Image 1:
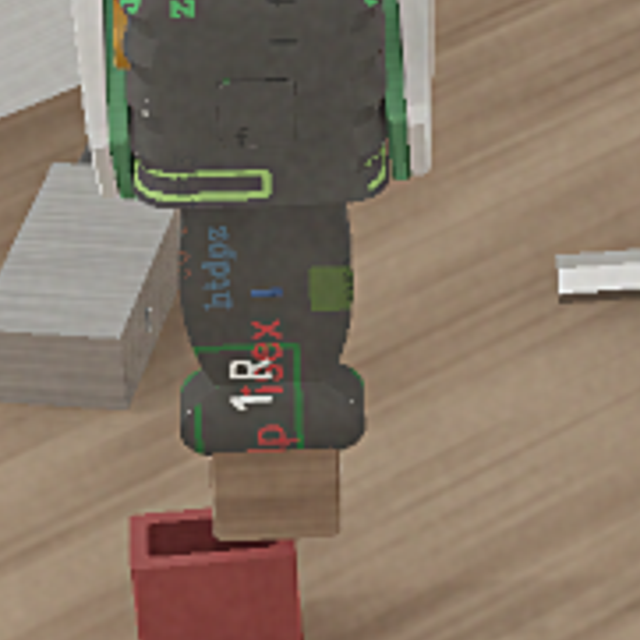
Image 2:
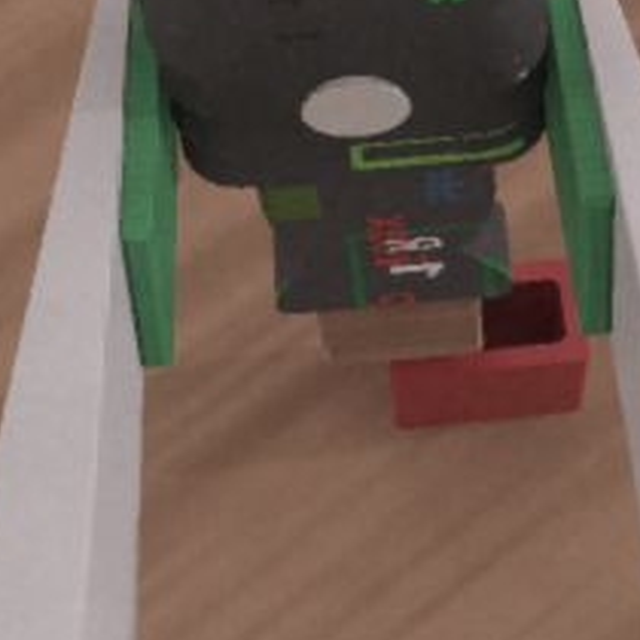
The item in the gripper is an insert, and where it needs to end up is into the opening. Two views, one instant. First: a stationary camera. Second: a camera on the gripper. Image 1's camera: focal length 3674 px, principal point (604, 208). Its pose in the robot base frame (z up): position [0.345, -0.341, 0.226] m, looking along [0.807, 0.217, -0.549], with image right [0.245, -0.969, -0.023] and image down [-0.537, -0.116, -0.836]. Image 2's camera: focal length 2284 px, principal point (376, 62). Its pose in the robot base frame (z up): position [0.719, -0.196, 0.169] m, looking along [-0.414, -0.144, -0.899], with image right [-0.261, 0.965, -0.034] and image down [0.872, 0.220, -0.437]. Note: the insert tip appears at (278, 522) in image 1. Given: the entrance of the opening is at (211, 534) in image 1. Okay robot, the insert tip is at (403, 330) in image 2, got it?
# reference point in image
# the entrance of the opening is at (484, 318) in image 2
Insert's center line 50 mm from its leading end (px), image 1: (261, 163)
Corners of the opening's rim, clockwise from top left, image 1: (145, 523), (276, 511), (278, 546), (146, 558)
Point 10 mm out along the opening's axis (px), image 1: (204, 464)
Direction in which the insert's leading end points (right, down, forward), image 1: [-0.02, 0.81, 0.59]
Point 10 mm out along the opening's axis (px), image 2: (484, 280)
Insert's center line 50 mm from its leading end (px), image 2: (361, 73)
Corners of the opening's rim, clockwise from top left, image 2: (401, 294), (558, 277), (567, 341), (408, 358)
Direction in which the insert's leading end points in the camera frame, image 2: [0.07, 0.48, 0.87]
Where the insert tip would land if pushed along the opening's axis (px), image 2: (403, 332)
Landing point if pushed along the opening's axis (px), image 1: (278, 525)
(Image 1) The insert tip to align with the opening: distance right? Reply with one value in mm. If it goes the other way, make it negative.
-7.6
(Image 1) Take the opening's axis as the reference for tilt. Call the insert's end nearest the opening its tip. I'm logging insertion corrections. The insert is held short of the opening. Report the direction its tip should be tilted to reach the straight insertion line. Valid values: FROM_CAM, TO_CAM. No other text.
TO_CAM
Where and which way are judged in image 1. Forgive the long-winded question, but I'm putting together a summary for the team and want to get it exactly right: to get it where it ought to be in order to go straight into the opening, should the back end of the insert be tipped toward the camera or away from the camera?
Away
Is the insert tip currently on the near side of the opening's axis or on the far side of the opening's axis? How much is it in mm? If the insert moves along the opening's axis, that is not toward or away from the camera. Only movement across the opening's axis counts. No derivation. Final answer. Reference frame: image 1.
Far side, 0.3 mm
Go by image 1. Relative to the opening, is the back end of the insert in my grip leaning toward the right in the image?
Yes
